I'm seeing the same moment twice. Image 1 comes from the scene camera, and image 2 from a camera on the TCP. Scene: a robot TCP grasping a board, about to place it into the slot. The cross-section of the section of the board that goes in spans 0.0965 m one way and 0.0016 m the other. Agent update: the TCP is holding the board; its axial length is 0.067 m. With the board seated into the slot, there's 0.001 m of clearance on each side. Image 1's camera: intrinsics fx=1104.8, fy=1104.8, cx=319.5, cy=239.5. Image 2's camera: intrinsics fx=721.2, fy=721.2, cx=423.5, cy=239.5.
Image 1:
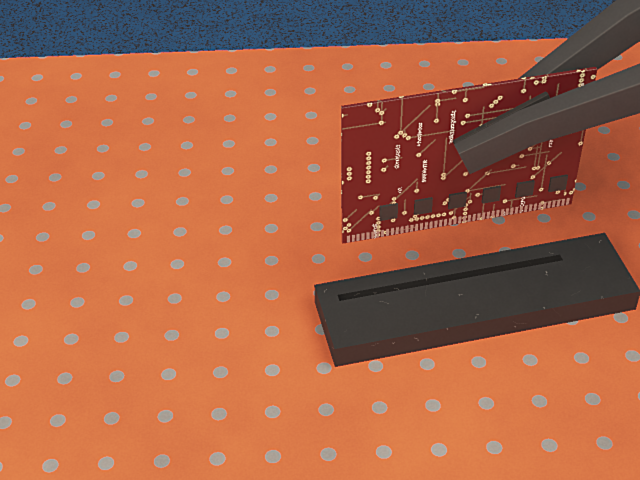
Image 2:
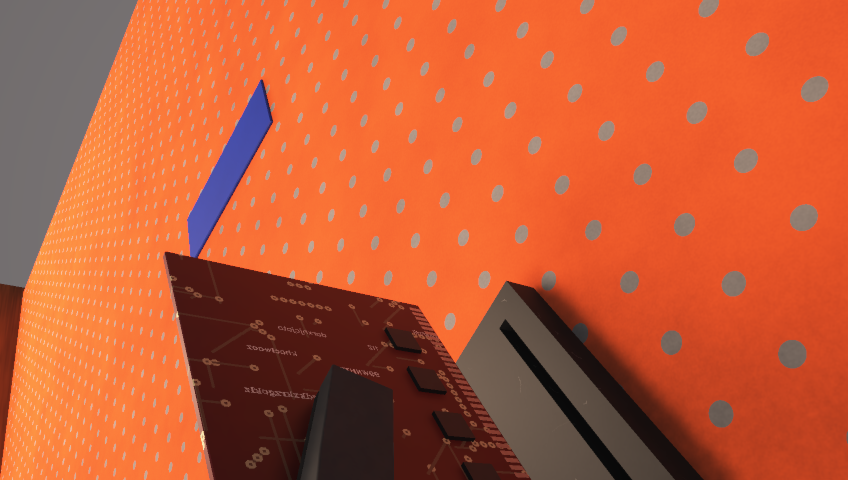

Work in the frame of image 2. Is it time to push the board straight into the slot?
Yes. It's lined up and straight, so push it straight in.

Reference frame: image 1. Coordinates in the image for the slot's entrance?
(451, 277)

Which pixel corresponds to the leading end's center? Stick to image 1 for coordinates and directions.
(458, 222)

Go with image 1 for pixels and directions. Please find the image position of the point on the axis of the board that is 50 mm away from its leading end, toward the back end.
(467, 124)

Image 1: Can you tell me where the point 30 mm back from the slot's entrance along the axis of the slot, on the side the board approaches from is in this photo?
(456, 225)

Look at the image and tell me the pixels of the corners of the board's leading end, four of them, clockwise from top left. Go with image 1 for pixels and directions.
(347, 240), (564, 203), (565, 205), (348, 243)

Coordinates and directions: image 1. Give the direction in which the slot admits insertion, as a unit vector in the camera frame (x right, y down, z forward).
[0.02, 0.72, 0.69]

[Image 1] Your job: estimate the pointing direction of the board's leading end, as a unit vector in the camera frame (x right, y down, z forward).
[0.02, 0.72, 0.69]

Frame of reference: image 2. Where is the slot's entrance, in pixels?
(599, 449)

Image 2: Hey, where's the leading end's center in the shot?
(503, 441)

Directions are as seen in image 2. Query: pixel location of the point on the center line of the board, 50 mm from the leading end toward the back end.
(292, 422)

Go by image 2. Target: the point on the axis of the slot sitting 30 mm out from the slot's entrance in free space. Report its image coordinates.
(506, 440)

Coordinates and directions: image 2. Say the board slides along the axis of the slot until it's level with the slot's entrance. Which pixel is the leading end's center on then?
(601, 450)

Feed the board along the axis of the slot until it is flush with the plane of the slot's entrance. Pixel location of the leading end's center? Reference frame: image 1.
(453, 277)

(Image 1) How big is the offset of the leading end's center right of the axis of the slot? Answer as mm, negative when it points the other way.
0.5

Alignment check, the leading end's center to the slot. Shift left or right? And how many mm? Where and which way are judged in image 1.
Left, 0.5 mm
